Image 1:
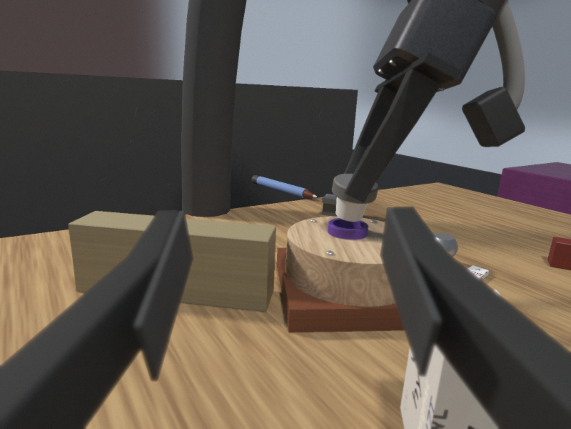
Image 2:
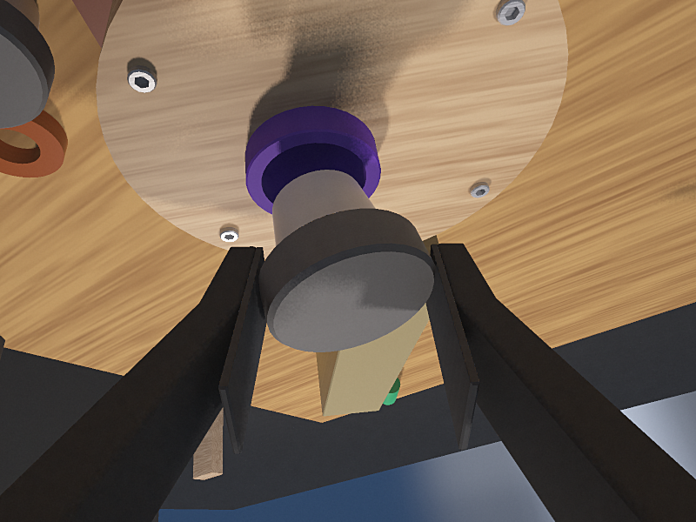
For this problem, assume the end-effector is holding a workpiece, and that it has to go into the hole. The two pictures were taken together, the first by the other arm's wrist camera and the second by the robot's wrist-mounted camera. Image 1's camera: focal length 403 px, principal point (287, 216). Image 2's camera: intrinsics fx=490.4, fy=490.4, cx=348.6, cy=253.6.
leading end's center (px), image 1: (349, 215)
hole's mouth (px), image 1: (348, 223)
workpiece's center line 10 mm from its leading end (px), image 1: (351, 203)
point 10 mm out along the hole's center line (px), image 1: (349, 211)
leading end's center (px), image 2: (317, 205)
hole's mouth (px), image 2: (314, 181)
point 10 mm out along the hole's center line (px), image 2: (318, 215)
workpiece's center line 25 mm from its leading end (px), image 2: (351, 294)
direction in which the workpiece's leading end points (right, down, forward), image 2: [-0.30, -0.75, 0.59]
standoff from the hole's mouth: 7.1 mm
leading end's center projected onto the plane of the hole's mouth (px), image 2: (314, 182)
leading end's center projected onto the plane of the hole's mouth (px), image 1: (348, 223)
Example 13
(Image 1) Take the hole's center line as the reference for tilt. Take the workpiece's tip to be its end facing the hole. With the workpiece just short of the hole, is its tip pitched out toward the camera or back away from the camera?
Back away from the camera
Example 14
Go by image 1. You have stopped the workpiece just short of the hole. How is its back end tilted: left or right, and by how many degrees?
Right, 6°
